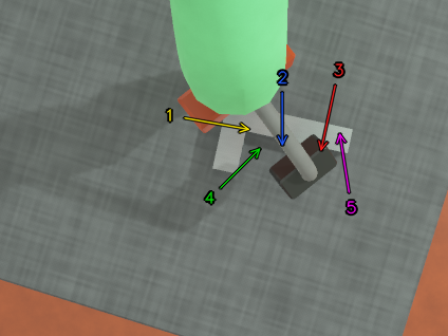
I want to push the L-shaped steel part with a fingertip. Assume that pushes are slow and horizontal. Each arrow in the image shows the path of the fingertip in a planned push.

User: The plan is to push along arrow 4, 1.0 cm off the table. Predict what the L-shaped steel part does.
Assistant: It slides along with almost no turn.
